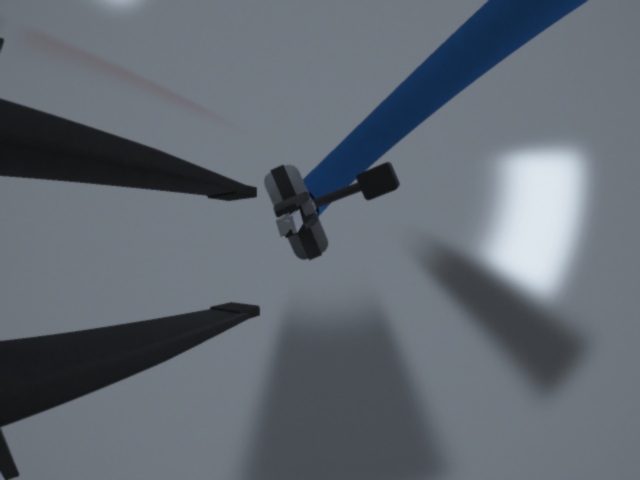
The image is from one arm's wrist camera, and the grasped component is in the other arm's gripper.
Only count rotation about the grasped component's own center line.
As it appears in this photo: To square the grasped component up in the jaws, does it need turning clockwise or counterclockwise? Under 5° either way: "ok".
Counterclockwise
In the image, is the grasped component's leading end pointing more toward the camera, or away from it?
Toward
